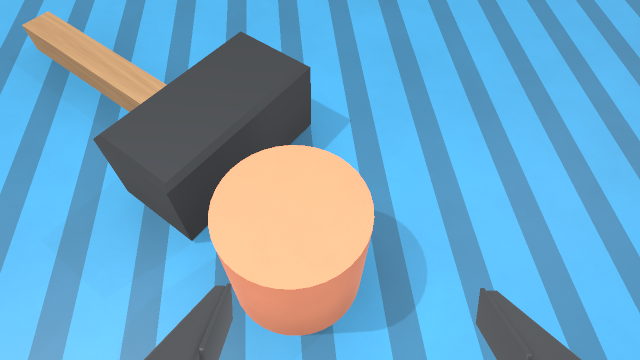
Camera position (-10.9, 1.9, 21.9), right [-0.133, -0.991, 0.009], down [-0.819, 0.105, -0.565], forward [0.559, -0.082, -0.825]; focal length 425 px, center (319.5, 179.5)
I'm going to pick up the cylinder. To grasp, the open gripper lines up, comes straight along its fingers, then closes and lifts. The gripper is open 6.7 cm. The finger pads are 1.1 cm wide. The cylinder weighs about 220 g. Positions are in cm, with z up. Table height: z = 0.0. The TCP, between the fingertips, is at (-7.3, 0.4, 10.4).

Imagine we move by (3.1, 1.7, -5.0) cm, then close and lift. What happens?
It slips out as the fingers close.

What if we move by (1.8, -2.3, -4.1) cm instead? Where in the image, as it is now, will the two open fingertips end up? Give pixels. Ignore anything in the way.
(310, 281) and (486, 285)

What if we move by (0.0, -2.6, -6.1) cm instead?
(323, 343) and (491, 346)

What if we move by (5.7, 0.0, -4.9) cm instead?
(247, 211) and (398, 213)
